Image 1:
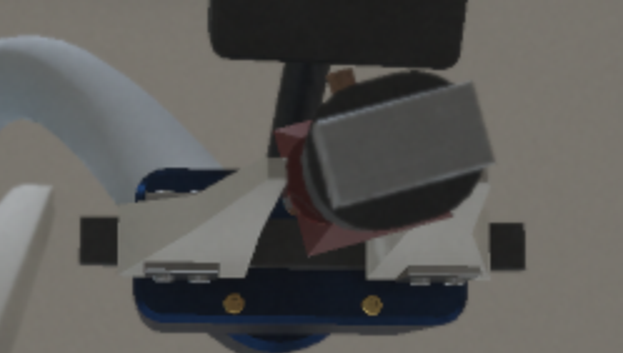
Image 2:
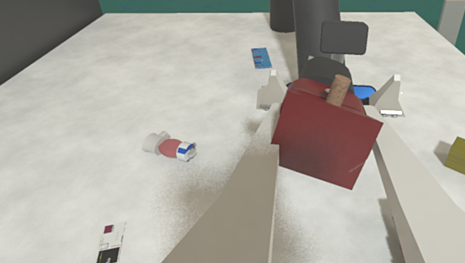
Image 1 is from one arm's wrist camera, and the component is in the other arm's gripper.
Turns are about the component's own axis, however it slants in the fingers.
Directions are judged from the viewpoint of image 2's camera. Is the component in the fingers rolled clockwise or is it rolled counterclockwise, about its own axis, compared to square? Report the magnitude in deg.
clockwise, 16°
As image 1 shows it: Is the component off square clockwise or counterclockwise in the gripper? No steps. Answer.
counterclockwise
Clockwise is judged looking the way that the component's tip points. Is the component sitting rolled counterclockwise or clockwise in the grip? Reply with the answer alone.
clockwise
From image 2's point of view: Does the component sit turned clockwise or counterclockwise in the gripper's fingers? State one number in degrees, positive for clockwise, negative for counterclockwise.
16
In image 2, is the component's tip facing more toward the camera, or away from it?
away
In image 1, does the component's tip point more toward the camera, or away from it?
toward
